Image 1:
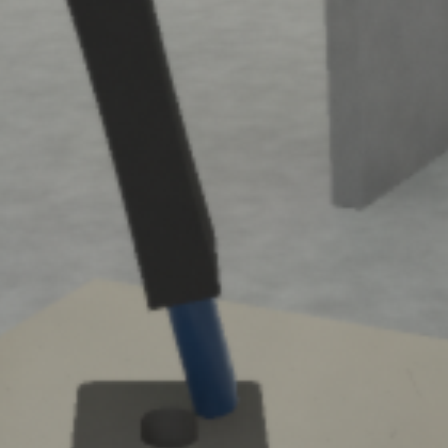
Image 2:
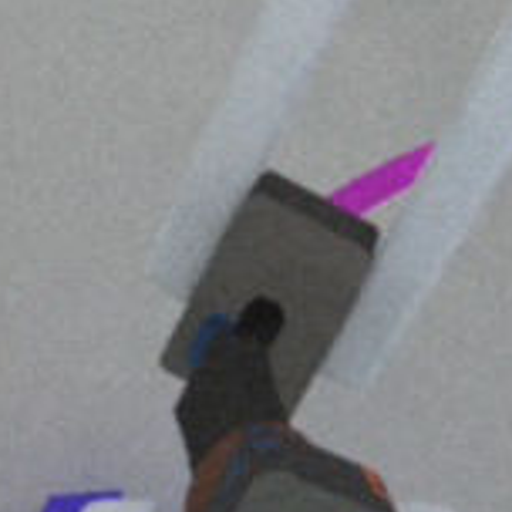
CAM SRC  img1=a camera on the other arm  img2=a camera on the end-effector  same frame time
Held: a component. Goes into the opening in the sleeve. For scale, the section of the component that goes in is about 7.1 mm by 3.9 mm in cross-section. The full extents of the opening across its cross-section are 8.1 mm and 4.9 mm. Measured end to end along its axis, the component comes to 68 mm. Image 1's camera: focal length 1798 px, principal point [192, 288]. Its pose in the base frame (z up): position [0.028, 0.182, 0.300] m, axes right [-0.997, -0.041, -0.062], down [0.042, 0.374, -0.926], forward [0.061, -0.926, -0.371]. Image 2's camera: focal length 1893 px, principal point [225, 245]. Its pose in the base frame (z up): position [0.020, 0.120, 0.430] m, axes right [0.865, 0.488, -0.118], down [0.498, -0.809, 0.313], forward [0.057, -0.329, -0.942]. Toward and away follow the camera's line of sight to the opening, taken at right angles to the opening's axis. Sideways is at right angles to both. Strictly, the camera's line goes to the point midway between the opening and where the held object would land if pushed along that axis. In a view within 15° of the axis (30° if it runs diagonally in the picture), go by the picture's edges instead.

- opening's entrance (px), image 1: [169, 427]
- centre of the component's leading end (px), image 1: [215, 396]
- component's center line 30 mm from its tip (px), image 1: [135, 88]
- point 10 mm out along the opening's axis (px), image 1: [169, 319]
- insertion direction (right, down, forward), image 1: [0.00, 0.93, 0.36]
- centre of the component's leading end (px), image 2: [210, 341]
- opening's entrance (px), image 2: [256, 329]
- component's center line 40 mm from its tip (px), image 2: [245, 473]
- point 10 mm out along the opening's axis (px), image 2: [241, 360]
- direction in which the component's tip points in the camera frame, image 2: [-0.09, -0.26, 0.96]
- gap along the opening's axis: 1.4 mm
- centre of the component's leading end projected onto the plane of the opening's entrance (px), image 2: [212, 337]
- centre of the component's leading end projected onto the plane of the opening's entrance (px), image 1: [215, 410]
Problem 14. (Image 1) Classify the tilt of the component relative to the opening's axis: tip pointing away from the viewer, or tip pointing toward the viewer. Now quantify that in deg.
away, 9°
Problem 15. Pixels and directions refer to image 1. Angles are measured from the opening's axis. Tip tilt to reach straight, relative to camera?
9° toward the camera.
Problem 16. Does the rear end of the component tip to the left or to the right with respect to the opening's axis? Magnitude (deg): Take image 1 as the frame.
left, 13°
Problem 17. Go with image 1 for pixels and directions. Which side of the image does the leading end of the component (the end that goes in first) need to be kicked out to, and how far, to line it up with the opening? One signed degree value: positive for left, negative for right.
13°
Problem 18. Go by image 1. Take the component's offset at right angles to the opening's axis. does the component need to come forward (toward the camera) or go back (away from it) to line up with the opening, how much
forward, 3.5 mm
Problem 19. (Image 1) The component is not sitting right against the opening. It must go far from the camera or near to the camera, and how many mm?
Near to the camera, by 3.5 mm.
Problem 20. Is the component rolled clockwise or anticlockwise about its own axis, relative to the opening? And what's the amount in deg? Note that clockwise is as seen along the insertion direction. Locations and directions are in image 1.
0°
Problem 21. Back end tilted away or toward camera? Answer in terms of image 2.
toward
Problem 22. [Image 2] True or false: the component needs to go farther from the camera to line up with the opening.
False
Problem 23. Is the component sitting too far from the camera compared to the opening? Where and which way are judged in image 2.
Yes
